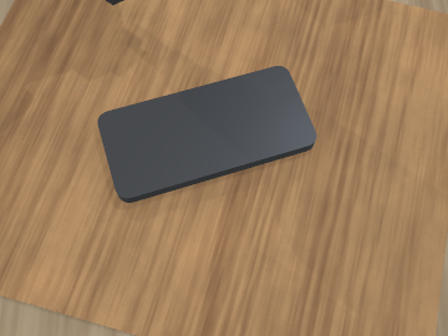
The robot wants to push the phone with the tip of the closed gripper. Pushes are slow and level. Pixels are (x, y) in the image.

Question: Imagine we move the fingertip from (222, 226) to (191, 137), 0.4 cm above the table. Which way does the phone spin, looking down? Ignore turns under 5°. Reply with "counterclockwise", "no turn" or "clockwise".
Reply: clockwise

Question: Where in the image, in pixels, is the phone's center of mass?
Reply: (207, 131)

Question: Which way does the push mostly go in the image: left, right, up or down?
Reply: up
